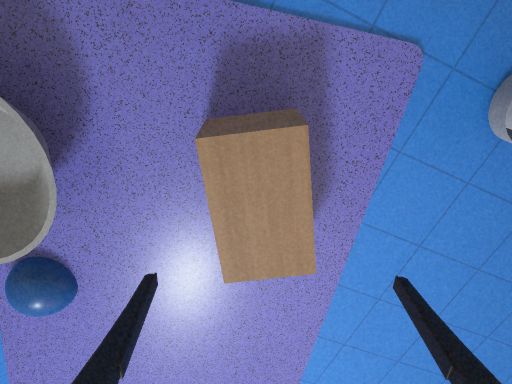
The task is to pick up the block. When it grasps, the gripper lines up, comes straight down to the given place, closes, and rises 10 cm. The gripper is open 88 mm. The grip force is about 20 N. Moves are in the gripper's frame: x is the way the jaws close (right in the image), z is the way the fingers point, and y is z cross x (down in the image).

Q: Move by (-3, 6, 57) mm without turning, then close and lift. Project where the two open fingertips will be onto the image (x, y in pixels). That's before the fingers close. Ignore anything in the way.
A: (180, 216) and (344, 219)

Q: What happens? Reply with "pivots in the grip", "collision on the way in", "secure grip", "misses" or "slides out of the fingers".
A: misses

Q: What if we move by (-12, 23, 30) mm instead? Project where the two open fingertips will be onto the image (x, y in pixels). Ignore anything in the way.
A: (153, 274) and (335, 276)

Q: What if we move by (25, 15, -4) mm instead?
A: (225, 319) and (453, 321)

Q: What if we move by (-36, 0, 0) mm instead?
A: (56, 277) and (297, 280)

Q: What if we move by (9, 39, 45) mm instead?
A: (201, 280) and (362, 282)

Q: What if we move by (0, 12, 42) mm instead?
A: (181, 243) and (355, 245)

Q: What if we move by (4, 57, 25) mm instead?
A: (188, 335) and (360, 337)

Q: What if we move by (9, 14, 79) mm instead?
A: (208, 211) and (352, 214)

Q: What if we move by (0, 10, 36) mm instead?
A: (178, 245) and (360, 248)
